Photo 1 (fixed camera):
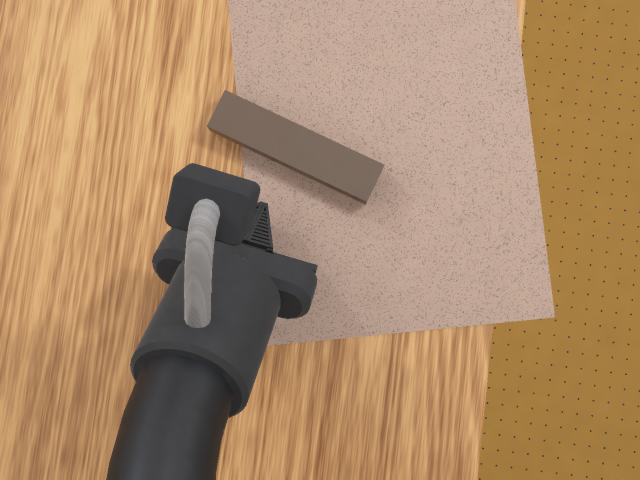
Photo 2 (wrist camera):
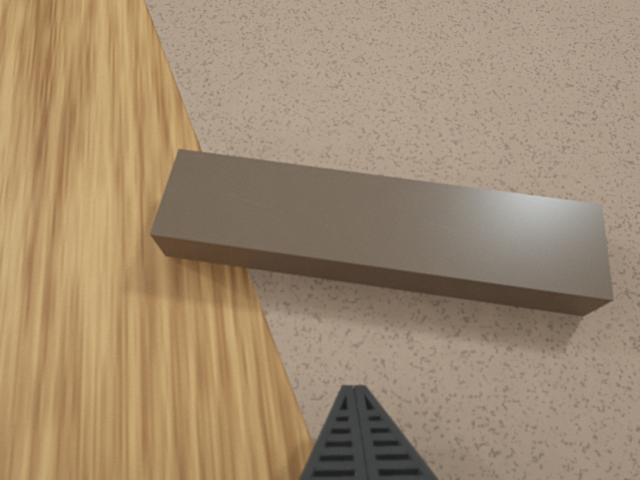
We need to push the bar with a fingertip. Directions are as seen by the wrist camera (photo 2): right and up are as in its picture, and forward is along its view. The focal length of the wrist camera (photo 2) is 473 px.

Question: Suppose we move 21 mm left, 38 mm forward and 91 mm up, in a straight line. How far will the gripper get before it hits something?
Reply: About 34 mm

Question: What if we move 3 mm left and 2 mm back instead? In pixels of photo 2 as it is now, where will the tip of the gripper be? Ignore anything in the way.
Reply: (342, 411)

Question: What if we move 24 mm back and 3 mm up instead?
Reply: (361, 436)
